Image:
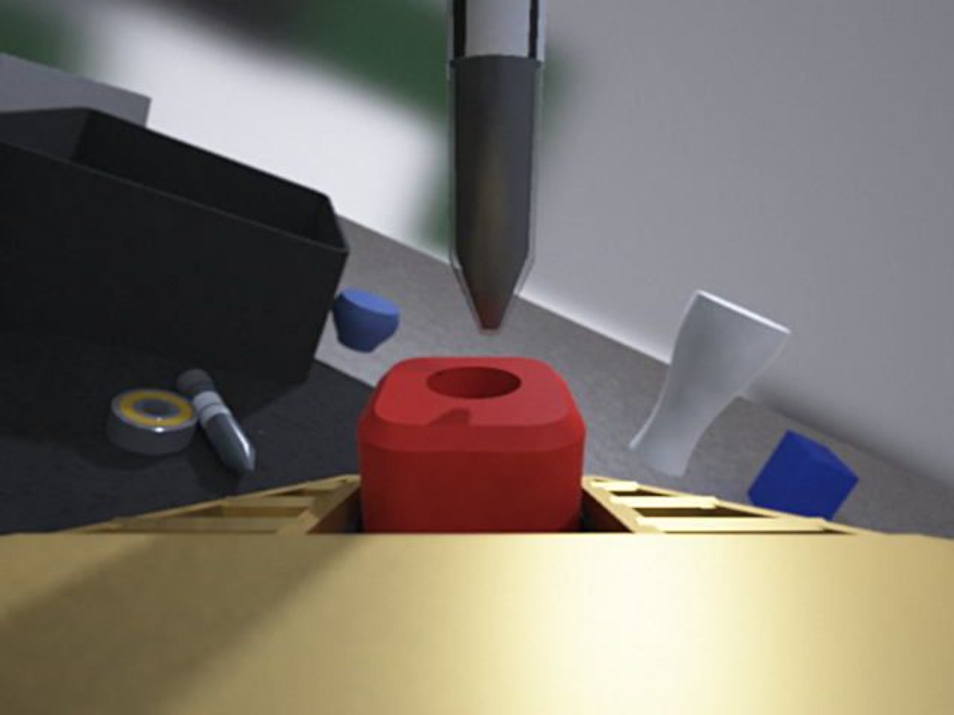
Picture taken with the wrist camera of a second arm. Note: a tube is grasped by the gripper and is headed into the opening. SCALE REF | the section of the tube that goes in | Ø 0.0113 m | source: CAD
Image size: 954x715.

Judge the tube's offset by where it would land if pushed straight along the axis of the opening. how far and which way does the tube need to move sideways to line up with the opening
2.3 mm left
